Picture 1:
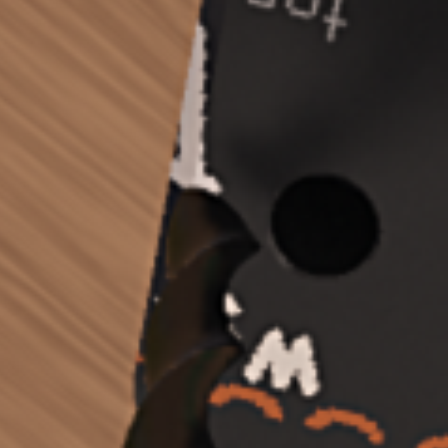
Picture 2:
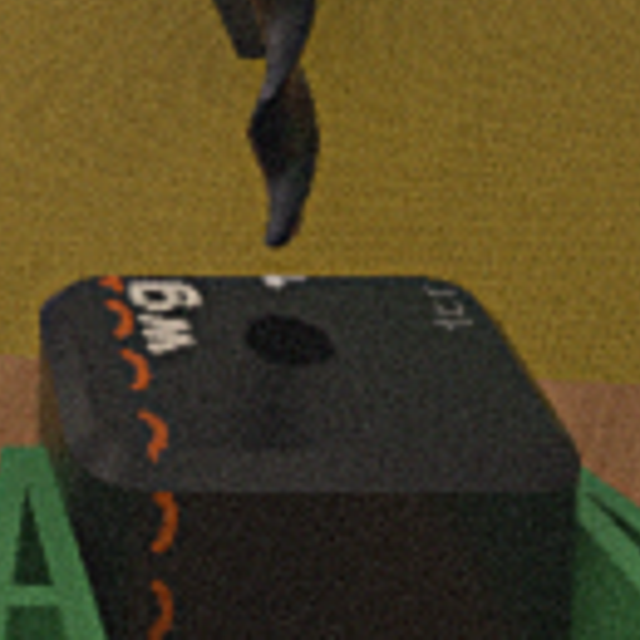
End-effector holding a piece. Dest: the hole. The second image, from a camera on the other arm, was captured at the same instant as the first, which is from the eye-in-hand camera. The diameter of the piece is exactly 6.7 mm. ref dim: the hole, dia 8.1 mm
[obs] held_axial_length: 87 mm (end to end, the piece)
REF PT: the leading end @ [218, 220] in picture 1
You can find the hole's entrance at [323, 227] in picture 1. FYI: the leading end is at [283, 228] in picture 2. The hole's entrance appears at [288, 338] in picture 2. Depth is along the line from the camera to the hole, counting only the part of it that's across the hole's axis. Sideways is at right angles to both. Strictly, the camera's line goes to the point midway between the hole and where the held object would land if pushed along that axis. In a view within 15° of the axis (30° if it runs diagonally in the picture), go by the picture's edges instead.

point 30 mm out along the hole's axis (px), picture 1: [248, 365]
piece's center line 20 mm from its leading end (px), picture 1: [196, 342]
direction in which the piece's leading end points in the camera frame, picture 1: [-0.07, -0.47, 0.88]
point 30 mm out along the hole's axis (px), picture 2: [301, 34]
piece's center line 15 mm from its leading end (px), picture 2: [282, 94]
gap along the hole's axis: 7.0 mm
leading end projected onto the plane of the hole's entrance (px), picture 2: [281, 295]
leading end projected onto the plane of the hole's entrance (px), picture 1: [236, 192]
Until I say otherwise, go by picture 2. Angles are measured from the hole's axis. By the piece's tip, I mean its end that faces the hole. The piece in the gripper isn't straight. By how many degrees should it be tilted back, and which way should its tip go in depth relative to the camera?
9°, tip toward the camera
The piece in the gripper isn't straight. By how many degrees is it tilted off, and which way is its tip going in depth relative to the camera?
9°, tip away from the camera
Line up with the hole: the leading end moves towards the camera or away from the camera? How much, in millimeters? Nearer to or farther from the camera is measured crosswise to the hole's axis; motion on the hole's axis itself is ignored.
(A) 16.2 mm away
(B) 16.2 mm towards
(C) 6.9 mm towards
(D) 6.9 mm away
C
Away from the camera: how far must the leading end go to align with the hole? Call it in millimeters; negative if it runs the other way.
-6.9
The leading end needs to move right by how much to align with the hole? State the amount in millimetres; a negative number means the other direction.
0.9
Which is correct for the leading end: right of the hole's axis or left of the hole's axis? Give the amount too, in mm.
0.9 mm left
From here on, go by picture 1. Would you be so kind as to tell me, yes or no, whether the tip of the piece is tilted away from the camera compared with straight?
No
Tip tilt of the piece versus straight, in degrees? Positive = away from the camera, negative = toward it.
-2°
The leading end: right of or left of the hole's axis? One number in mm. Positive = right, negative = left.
-6.8
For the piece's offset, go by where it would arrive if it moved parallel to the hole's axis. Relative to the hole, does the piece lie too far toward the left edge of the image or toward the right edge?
It lies too far toward the left edge.
